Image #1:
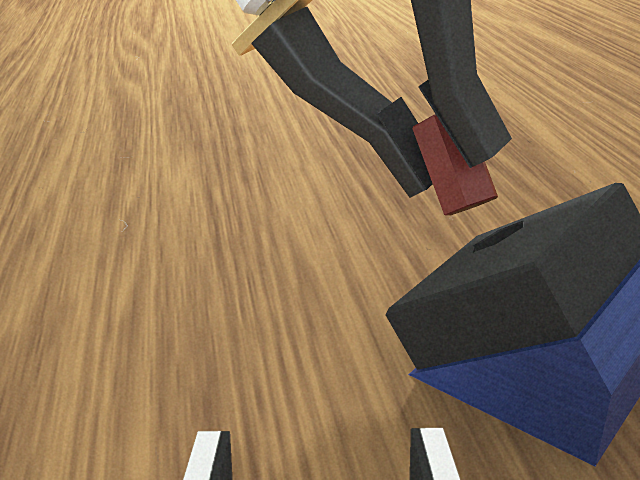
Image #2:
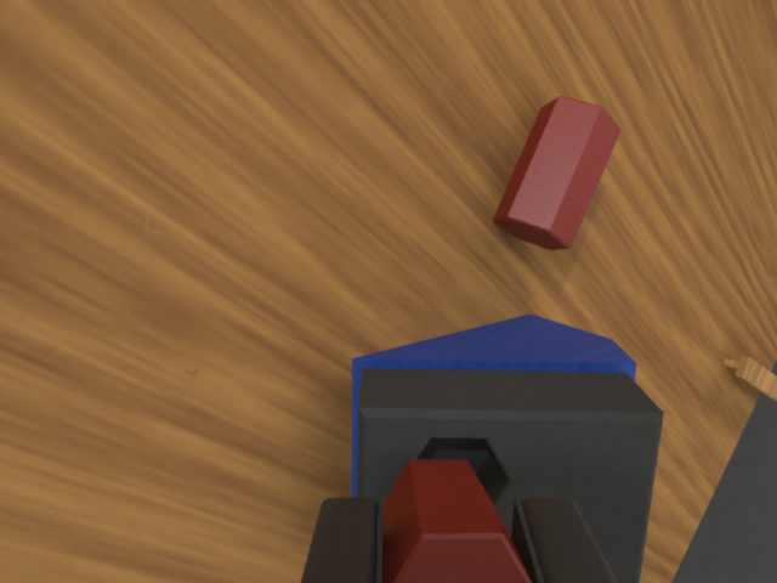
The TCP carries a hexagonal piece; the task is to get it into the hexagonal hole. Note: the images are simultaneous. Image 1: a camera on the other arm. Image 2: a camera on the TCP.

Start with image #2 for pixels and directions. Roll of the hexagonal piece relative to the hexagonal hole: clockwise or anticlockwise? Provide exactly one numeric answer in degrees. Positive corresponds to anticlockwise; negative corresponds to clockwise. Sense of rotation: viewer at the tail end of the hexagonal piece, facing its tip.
1
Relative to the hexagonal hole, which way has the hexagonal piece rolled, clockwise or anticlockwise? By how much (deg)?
Anticlockwise, 1°
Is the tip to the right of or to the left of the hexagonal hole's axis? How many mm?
Left, 4.4 mm
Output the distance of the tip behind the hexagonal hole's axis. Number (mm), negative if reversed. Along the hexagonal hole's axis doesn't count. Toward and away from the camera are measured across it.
-2.9
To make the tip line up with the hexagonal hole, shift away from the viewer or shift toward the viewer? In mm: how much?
Away, 2.9 mm
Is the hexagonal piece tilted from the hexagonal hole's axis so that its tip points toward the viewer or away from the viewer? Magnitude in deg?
Away, 13°
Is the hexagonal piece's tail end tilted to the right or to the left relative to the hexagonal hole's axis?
Right
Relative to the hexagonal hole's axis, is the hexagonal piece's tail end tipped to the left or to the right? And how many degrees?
Right, 3°
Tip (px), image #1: (471, 206)
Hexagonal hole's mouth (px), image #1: (497, 236)
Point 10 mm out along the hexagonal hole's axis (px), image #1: (483, 211)
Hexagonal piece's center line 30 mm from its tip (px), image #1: (442, 127)
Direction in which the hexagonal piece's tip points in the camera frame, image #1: [0.33, 0.94, -0.08]
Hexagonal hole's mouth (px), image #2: (456, 480)
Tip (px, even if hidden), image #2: (437, 508)
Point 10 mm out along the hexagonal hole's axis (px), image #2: (461, 510)
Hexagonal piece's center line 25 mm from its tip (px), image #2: (454, 573)
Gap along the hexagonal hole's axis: 12.7 mm
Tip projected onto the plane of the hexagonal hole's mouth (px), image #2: (432, 471)
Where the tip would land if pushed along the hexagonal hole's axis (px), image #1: (489, 238)
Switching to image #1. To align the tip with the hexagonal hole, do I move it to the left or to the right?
Right
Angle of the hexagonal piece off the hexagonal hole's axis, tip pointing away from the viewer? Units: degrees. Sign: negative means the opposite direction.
-10
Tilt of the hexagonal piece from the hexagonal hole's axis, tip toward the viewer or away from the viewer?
Toward
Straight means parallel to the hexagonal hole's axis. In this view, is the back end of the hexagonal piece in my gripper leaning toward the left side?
No
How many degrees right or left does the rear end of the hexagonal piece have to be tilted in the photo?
9° left.
